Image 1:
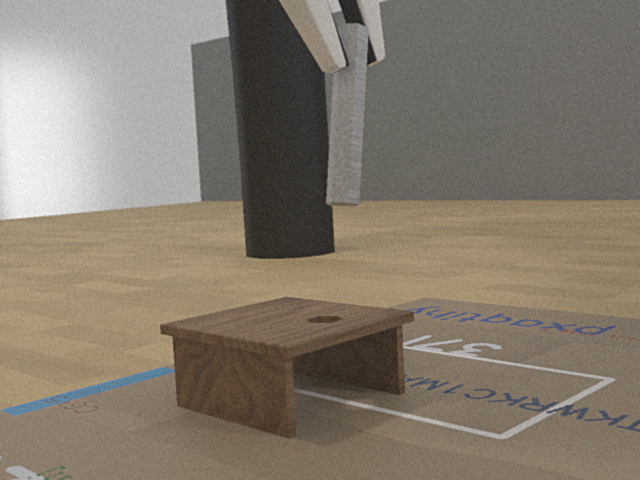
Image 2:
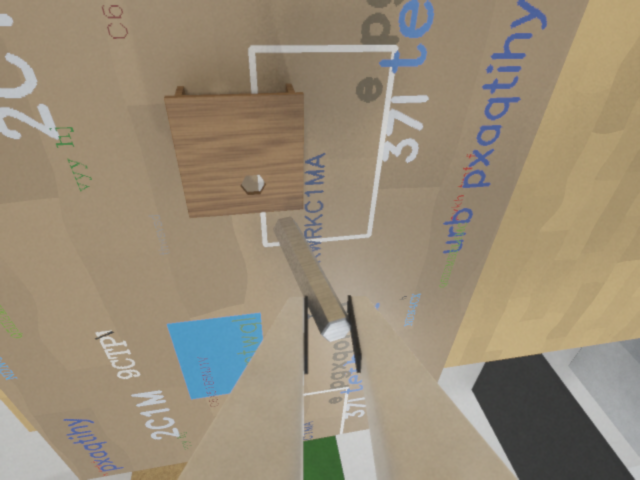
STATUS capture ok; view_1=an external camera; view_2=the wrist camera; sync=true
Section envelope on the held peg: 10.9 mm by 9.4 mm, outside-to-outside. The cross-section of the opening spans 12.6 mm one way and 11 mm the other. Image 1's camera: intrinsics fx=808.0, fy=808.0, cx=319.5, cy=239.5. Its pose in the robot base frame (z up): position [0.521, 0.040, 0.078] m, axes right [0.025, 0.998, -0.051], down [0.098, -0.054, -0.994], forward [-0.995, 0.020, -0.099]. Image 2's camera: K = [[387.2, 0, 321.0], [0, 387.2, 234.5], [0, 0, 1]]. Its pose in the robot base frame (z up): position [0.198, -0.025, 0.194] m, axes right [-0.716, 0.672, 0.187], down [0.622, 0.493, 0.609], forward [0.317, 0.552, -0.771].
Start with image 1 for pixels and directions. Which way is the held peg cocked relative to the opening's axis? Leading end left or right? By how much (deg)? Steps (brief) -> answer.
Leading end at [342, 205]
50 mm back along its center line: [350, 53]
If it were straight, that would be at [335, 49]
The difference has a component of 16.0 px right
At about 3.1 px/mm, that's 16.0 / 3.1 = 5.2 mm
Its back end leans asin(5.2 / 50) = 6° that way, so its leading end points left
=> left, 6°
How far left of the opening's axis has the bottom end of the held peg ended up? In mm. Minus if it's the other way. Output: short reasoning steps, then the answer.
Leading end at [342, 205], opening at [324, 319]
Gap along the axis ≈ 35.5 mm
Pushed straight in, it lands at [347, 313]
Its miss has a component of 23.8 px right
Scale that way ≈ 3.08 px/mm
Offset = 23.8 / 3.08 = 7.7 mm
=> -7.7
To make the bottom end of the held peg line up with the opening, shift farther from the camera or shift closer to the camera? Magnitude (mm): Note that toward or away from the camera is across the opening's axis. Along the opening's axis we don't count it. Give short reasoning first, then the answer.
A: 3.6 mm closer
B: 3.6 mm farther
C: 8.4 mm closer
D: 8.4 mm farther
Image 1: leading end at [342, 205], opening at [324, 319]
Image 2: leading end at [284, 226], opening at [253, 185]
Let g be the gap along the axis, d the offset away from image 1's camera, and s the offset to the right in image 1
s ≈ 7.7 mm
In image 1 it looks 36.5 mm out along the axis: 0.98 g + 0.2 d = 36.5
In image 2 it looks 11.4 mm across the axis (right is positive): 0.74 d + 0.67 s = 11.4
Solving: g = 35.5 mm, d = 8.4 mm
=> C
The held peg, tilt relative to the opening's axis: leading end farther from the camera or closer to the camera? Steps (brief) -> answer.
If it were straight, the held peg would be seen about 87° from end-on
It's seen about 94° from end-on
Its back end leans 94 - 87 = 7° farther from the camera, so its leading end points closer to the camera
=> closer
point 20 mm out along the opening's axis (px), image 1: [321, 257]
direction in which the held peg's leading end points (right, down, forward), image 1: [-0.05, 1.00, -0.03]
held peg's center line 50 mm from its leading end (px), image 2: [327, 311]
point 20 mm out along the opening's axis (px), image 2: [255, 207]
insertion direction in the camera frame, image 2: [-0.19, -0.61, 0.77]
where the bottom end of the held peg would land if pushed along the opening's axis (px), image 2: [276, 183]
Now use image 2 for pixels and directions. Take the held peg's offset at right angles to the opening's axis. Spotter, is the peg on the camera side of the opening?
No
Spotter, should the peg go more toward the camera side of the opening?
Yes
